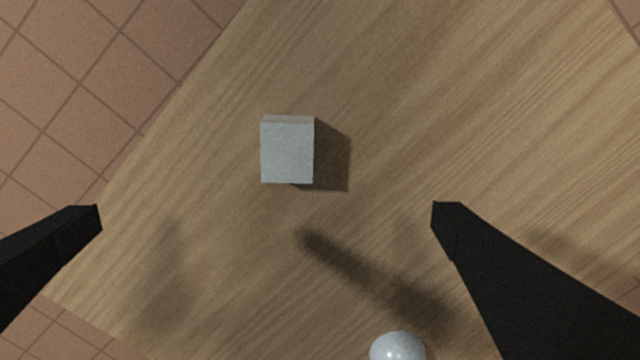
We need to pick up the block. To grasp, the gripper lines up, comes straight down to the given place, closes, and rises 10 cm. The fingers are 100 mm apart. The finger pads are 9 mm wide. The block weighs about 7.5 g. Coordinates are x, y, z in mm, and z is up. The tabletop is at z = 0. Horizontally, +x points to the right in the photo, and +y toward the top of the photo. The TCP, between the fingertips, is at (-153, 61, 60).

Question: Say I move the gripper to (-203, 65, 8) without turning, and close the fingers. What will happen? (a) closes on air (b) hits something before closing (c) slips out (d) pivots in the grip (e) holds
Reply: b

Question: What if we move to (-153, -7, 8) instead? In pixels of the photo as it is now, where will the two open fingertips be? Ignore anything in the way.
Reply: (183, 294) and (387, 292)

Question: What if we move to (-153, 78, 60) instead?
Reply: (88, 163) and (437, 160)

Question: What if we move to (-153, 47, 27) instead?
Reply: (151, 210) and (403, 207)

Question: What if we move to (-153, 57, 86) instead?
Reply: (48, 279) and (458, 274)
